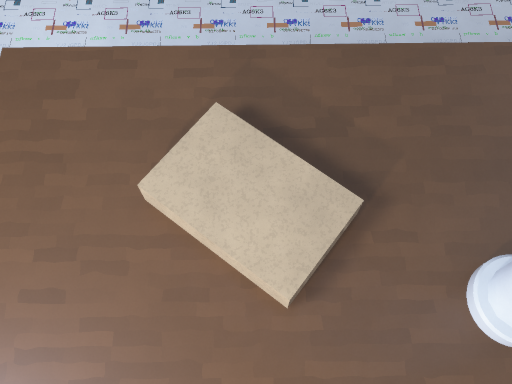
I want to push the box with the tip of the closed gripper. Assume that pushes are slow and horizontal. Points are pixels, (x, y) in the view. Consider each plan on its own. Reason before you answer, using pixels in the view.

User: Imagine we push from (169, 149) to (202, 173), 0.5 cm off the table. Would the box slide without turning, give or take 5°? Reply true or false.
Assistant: Center of mass: (249, 200)
Looking along the push, its line passes 0.2 cm right of the center of mass.
That leaves almost no lever to turn it.
Answer: true

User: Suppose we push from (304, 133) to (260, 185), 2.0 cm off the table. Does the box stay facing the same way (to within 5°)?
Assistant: Center of mass: (249, 200)
Looking along the push, its line passes 0.1 cm right of the center of mass.
That leaves almost no lever to turn it.
Answer: Yes
